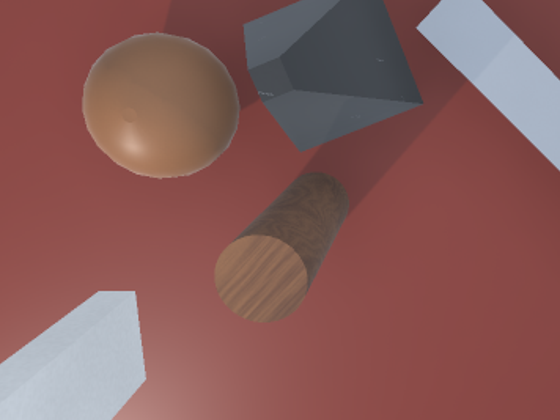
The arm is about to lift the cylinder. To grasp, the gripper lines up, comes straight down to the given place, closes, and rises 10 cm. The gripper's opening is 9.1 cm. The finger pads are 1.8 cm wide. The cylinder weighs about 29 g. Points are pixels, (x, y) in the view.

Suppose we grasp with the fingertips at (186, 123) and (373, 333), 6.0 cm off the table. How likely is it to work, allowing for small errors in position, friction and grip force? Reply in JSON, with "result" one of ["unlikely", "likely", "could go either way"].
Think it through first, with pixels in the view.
Way in: clear.
The fingers overlap it by 2.5 cm from their tips.
Width at the pads: 2.7 cm
Once gripped, the pads press on it head-on.
Weight: about 29 g
Center of mass: (294, 233), 0.5 cm horizontally from the middle of where it's gripped
The pads can hold that.
Answer: {"result": "likely"}
